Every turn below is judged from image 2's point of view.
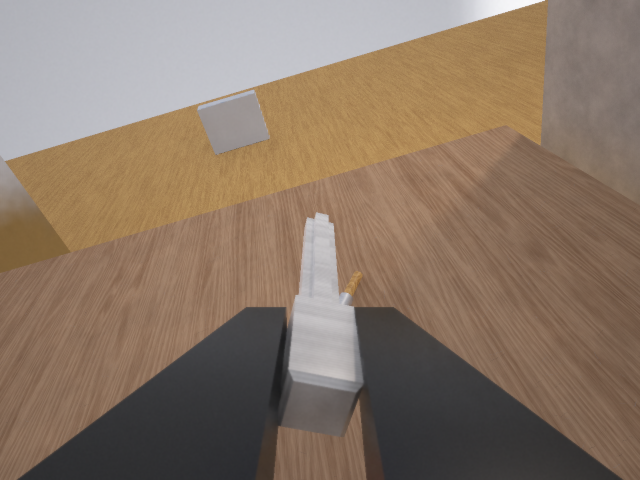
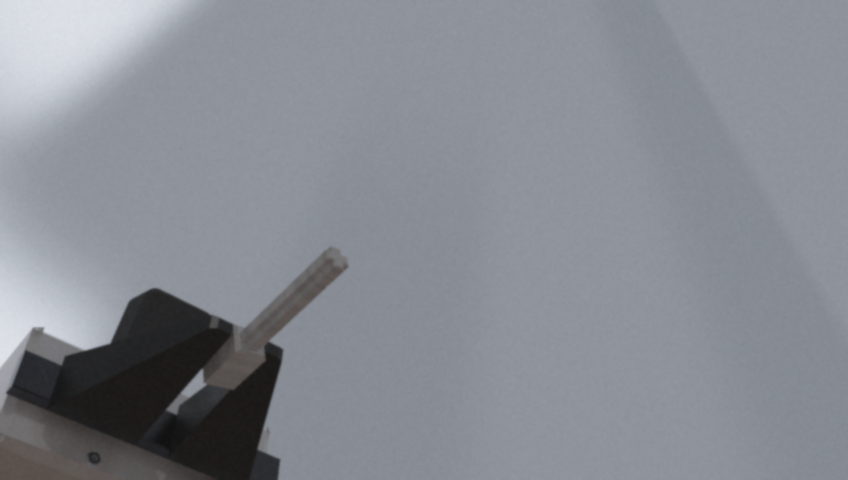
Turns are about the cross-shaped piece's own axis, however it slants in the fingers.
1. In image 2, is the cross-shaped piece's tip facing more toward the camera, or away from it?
Toward

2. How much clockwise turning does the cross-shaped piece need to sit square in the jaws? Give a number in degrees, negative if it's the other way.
13.7

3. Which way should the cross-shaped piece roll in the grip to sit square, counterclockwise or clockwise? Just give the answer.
Clockwise
